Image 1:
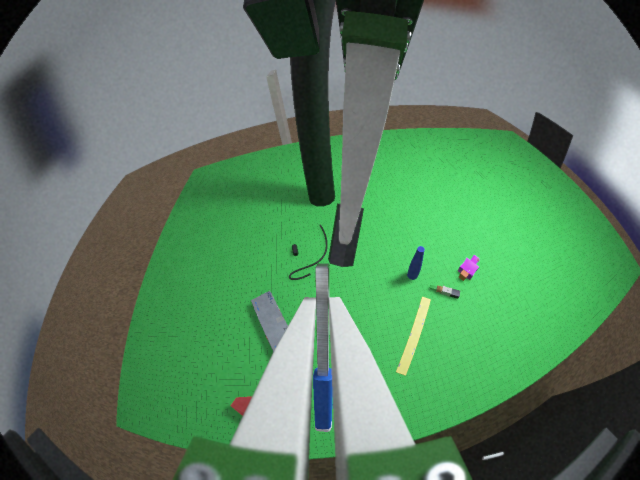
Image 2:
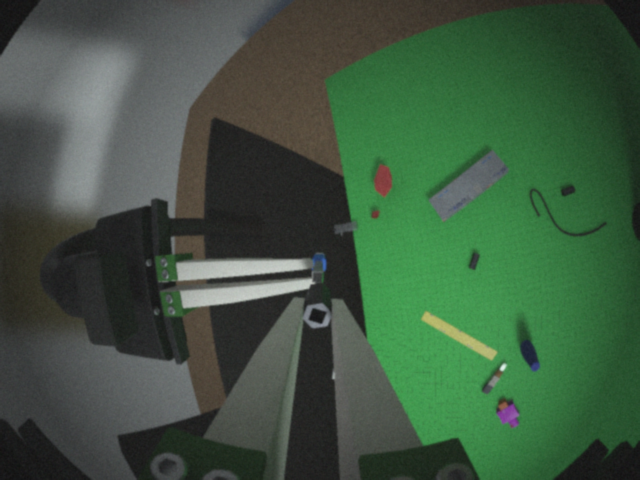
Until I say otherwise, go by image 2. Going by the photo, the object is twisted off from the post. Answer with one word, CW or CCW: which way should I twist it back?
CCW
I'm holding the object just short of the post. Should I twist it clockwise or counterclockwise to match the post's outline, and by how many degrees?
Counterclockwise, 17 degrees.
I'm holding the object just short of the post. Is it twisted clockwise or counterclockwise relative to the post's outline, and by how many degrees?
Clockwise, 17 degrees.
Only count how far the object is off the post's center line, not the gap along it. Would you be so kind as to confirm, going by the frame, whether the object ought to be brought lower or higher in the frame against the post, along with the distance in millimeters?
Higher, 8.6 mm
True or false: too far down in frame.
True
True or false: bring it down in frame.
False
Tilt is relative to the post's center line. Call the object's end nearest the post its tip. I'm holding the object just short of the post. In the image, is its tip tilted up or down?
Up
